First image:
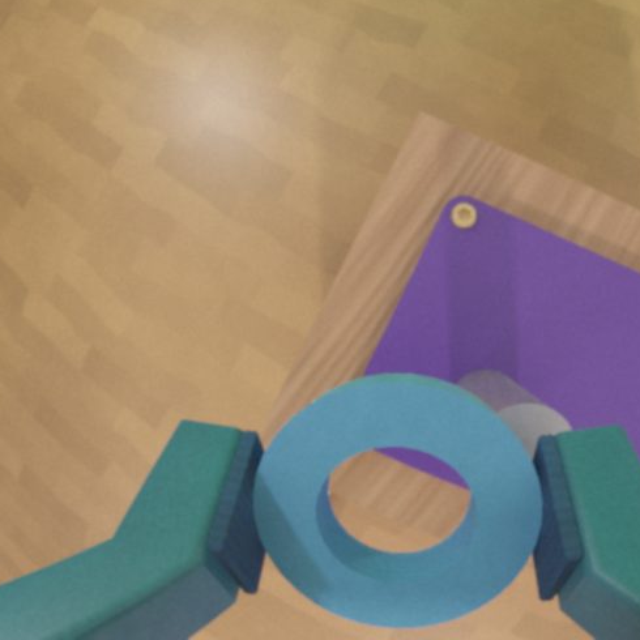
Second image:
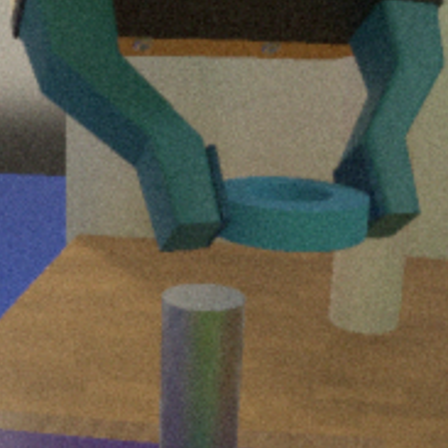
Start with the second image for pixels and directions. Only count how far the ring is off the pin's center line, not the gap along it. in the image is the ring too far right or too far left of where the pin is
too far right
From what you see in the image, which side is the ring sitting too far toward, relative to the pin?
The right
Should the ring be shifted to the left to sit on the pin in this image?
Yes
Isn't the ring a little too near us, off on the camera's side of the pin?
No
